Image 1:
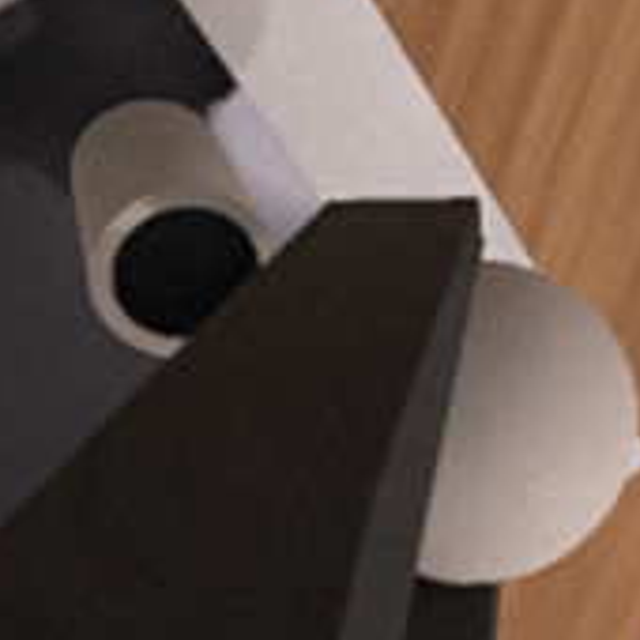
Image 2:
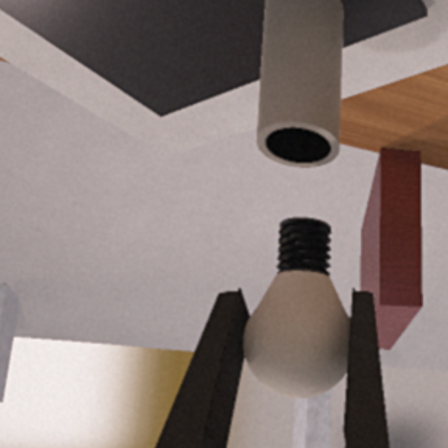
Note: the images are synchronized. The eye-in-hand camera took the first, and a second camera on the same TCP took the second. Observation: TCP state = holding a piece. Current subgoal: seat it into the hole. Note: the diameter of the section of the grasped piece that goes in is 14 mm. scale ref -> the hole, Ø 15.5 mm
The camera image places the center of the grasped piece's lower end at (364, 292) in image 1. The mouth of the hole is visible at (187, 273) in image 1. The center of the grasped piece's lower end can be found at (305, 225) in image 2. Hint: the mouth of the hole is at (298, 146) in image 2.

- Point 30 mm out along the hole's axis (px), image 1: (228, 389)
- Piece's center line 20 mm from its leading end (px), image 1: (433, 368)
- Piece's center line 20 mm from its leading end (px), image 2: (302, 300)
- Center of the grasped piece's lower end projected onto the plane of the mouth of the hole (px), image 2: (307, 180)
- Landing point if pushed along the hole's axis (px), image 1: (338, 252)

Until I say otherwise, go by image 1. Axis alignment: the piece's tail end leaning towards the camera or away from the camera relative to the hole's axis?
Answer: Away

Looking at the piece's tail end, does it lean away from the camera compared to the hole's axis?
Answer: Yes

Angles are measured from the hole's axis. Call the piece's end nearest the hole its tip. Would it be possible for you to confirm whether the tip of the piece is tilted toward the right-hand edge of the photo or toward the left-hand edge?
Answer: It is tilted toward the left-hand edge.

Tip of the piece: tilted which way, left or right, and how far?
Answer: 5° to the left

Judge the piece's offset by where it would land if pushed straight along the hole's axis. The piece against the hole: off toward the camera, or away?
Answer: away

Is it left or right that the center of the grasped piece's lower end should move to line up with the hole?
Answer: Left

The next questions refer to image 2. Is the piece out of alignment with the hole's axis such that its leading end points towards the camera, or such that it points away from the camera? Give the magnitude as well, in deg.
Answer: 5° towards
